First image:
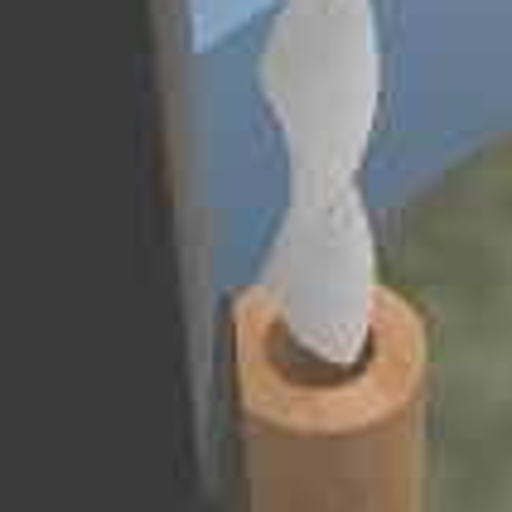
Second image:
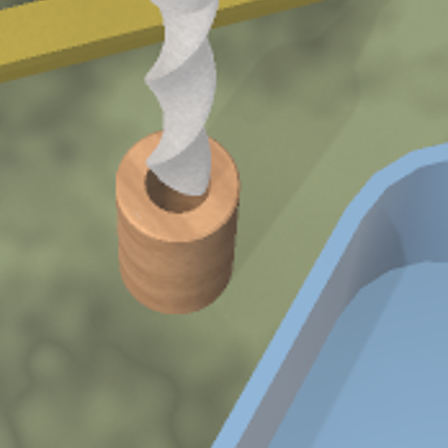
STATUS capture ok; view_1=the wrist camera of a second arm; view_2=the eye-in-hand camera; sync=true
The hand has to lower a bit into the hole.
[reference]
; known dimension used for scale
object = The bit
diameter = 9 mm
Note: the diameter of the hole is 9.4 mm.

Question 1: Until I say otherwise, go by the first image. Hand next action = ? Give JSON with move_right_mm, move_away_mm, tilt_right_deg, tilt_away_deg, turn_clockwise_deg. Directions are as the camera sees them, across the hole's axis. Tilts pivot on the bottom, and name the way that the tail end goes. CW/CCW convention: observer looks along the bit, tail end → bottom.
{"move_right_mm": 0.0, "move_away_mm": 0.0, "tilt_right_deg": 0, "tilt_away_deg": 0, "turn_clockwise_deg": 0}
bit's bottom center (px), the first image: (318, 329)
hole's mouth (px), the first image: (318, 346)
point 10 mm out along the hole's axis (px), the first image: (318, 262)
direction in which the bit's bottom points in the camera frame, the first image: [-0.04, 0.52, 0.85]
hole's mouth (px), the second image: (178, 182)
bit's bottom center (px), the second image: (178, 176)
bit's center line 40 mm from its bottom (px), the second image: (181, 23)
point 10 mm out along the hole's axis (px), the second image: (178, 149)
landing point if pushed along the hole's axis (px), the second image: (178, 182)
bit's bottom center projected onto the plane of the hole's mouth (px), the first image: (318, 346)
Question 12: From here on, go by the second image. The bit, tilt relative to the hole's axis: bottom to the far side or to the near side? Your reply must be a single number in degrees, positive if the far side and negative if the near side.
0
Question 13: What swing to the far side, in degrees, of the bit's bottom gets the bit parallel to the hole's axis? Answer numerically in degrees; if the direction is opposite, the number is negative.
0
